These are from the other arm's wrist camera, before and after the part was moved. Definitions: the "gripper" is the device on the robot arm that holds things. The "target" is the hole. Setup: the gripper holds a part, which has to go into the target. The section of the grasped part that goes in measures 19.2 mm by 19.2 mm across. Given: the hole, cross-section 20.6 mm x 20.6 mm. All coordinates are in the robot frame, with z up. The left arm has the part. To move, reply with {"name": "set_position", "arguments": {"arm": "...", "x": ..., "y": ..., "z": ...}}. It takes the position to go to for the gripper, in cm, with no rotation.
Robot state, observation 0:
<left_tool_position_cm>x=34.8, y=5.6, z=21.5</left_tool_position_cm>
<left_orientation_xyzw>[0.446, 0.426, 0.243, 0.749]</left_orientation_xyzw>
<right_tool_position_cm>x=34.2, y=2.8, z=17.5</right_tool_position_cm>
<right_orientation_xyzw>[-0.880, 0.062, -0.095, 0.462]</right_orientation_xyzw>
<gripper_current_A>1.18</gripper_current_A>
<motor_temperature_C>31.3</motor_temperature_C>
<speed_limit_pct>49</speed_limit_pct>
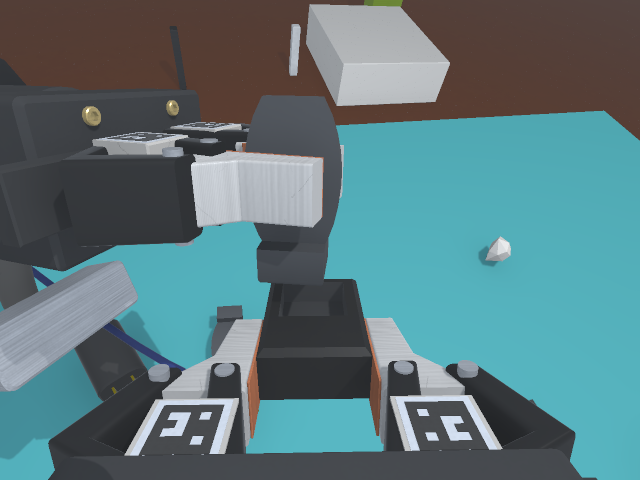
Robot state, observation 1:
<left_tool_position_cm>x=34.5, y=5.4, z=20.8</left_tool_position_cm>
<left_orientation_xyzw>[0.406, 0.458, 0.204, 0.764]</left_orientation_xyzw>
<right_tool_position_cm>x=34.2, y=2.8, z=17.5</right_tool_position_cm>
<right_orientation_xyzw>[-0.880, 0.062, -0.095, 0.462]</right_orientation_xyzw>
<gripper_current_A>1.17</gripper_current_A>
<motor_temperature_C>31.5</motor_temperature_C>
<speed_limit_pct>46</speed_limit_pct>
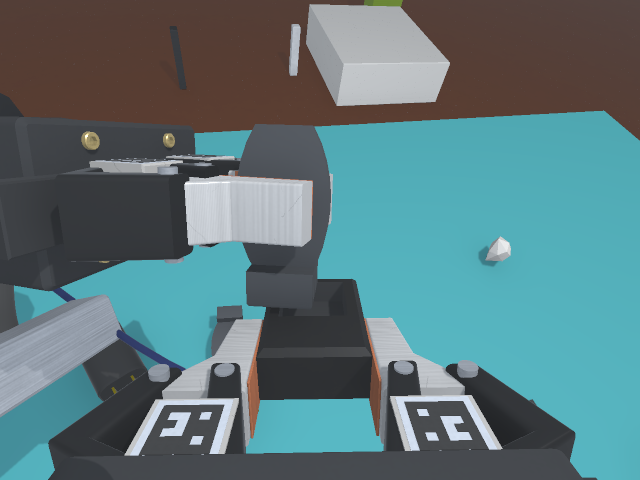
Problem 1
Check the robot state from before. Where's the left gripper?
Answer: x=34.5, y=5.4, z=20.8

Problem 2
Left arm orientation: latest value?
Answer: [0.406, 0.458, 0.204, 0.764]

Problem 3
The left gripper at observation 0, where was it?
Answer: x=34.8, y=5.6, z=21.5
